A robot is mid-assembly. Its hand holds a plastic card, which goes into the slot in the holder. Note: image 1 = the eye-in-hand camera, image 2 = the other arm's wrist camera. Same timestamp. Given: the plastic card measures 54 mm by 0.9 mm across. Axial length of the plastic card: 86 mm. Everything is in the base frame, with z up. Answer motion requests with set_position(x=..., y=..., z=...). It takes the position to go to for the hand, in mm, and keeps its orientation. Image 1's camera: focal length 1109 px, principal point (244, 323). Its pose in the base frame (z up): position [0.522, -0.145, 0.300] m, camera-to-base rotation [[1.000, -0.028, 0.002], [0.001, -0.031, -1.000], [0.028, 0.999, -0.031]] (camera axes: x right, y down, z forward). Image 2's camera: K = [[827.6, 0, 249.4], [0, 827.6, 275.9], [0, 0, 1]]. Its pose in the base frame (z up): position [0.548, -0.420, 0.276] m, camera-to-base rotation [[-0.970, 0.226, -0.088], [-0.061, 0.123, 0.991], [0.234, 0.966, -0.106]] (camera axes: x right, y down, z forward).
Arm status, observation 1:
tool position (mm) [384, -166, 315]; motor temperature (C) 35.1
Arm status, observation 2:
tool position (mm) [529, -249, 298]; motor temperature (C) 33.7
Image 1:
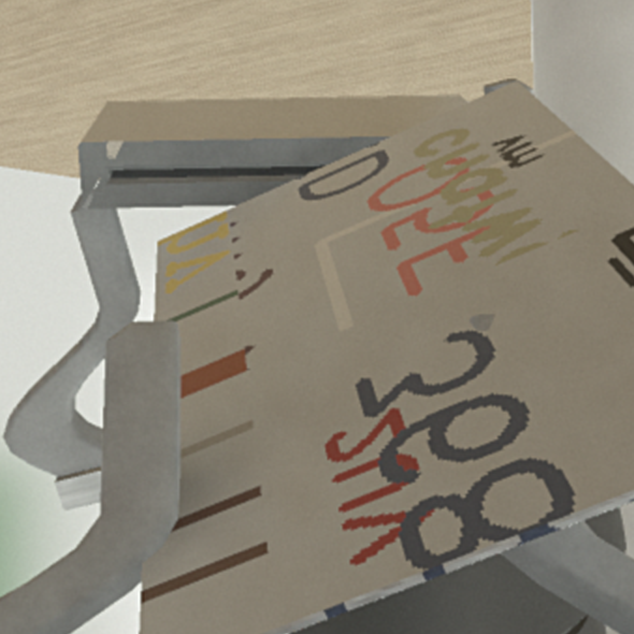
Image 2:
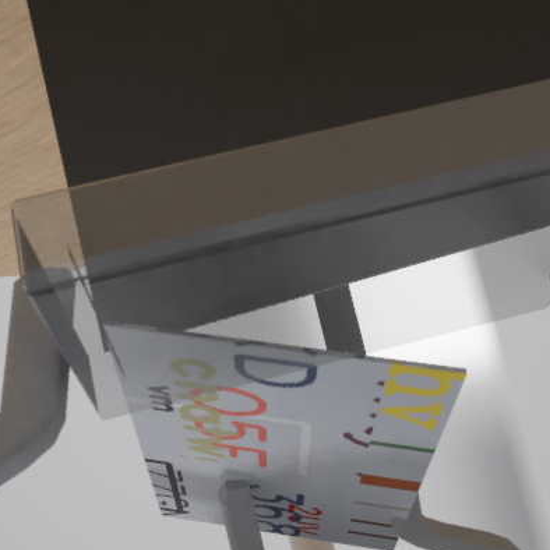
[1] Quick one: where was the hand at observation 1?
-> [384, -166, 315]

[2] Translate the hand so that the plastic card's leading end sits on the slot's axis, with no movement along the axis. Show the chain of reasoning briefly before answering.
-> Now at [529, -249, 298]
Move by [-5, -1, 2]
x: 529 - 5 = 524
y: -249 - 1 = -250
z: 298 + 2 = 300
So: set_position(x=524, y=-250, z=300)
